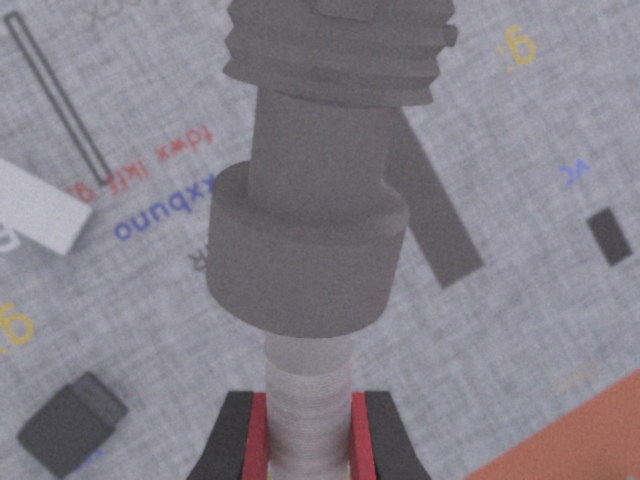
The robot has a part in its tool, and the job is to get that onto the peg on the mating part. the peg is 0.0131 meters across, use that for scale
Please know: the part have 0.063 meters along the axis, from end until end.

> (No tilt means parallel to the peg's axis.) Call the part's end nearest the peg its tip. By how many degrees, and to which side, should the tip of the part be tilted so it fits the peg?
8° to the right
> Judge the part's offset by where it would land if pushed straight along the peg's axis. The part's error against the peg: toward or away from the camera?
Toward
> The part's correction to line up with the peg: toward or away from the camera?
Away
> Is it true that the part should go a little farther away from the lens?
Yes
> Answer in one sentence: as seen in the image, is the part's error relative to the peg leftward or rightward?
Its error is leftward.
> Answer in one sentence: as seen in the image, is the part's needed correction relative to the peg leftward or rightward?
Its needed correction is rightward.
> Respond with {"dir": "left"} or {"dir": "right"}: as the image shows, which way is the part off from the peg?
{"dir": "left"}
